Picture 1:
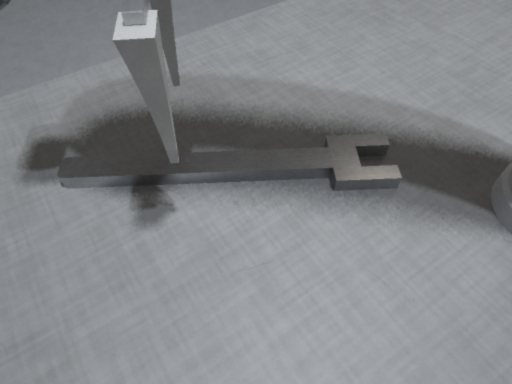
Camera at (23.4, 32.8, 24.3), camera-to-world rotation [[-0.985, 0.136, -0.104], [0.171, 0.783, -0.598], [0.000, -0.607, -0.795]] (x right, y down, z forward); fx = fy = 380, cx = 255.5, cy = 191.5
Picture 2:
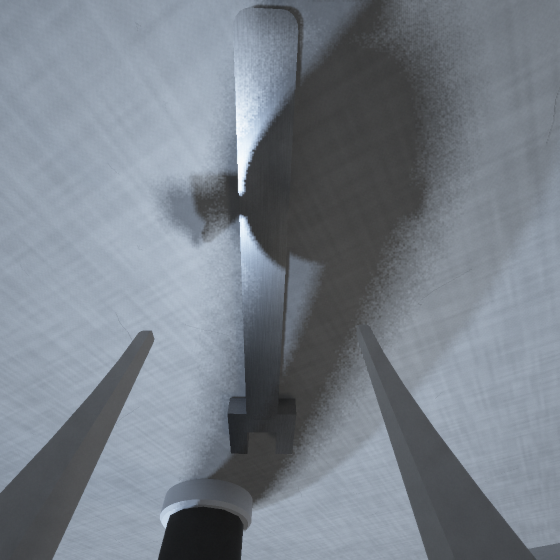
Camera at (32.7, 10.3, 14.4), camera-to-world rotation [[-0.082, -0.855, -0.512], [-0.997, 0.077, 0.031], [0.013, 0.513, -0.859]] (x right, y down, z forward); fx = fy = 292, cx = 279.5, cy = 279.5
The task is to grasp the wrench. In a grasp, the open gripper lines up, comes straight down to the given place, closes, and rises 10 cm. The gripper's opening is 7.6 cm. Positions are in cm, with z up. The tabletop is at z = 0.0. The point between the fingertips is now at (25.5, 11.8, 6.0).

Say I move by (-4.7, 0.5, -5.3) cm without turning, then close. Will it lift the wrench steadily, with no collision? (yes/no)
yes

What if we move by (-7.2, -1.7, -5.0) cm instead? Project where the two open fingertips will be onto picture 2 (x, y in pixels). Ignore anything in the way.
(241, 364) and (359, 361)

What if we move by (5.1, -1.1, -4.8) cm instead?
(182, 165) and (361, 160)

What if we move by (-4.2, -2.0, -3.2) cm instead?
(234, 350) and (375, 346)

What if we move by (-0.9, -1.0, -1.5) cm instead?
(194, 325) and (370, 320)

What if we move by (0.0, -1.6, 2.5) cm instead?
(177, 385) and (430, 379)

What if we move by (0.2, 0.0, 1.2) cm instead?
(139, 353) and (365, 347)

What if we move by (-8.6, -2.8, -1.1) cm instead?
(256, 436) and (393, 432)
